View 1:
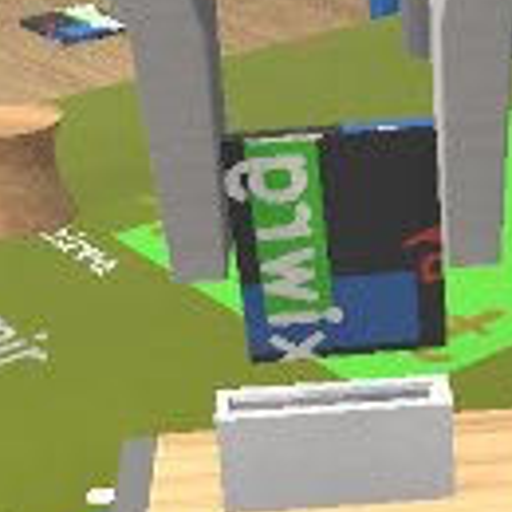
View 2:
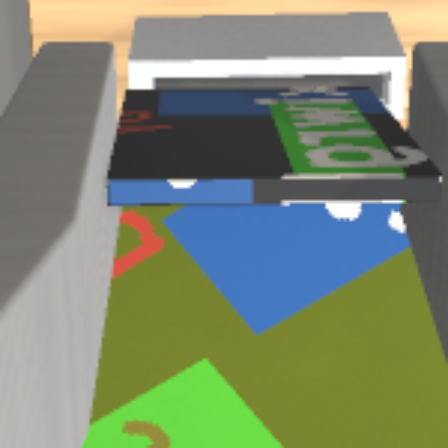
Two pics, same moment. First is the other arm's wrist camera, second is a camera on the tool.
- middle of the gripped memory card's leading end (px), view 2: (247, 97)
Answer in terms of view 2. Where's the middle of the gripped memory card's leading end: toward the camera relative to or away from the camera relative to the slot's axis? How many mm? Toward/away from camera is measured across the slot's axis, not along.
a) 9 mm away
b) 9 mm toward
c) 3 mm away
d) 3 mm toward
d
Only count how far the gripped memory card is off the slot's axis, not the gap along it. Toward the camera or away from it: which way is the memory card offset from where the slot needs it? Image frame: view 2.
Toward
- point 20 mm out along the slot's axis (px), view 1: (324, 251)
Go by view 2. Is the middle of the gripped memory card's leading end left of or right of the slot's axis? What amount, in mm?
2 mm left
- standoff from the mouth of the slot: 8 mm
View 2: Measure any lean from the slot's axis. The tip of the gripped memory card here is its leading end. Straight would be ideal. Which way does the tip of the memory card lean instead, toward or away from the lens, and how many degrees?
Away from the lens, 12°
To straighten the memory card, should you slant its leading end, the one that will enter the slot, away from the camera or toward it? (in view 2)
toward
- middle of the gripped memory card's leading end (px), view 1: (349, 351)
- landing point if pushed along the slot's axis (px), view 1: (352, 405)
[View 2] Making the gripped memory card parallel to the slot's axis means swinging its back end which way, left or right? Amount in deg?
3 degrees left
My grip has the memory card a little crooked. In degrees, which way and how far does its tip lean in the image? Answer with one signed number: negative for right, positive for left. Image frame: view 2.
3°
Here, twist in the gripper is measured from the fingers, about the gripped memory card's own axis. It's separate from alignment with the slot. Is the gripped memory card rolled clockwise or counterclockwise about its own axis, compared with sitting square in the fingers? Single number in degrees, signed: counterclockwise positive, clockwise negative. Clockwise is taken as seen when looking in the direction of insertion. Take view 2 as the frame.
0
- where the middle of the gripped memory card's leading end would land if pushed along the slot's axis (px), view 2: (245, 68)
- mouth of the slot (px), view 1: (333, 396)
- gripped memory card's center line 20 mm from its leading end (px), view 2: (262, 148)
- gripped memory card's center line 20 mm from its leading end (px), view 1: (336, 217)
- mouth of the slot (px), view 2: (267, 90)
